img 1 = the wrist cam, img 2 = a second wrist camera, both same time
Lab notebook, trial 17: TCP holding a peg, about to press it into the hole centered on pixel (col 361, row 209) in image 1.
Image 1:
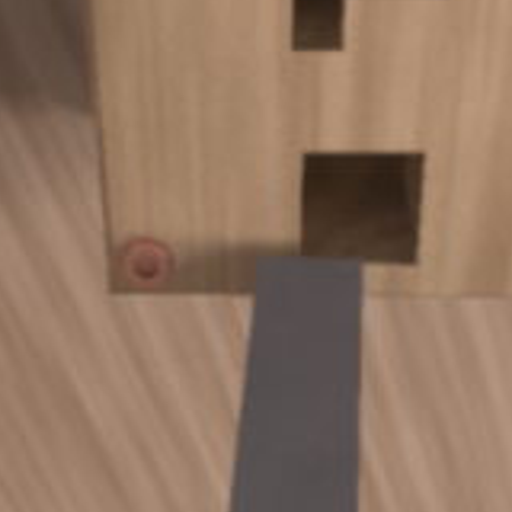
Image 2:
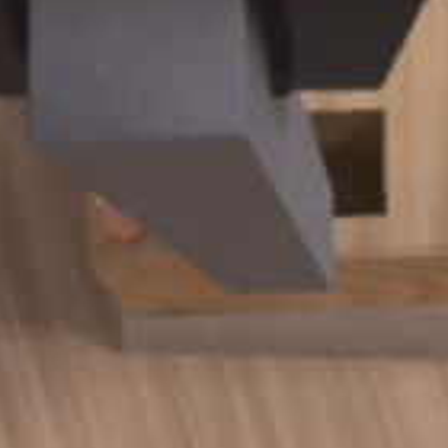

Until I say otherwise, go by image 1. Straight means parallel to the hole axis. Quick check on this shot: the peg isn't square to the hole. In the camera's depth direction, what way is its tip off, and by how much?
Toward the camera, 7°
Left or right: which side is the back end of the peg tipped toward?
Left
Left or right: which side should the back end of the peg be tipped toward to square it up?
Right
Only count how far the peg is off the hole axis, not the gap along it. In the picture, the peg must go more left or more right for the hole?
More right
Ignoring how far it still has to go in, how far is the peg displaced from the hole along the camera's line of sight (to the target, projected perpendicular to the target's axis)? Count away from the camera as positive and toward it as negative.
+11.1 mm
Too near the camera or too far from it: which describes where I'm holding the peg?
Too far from it.
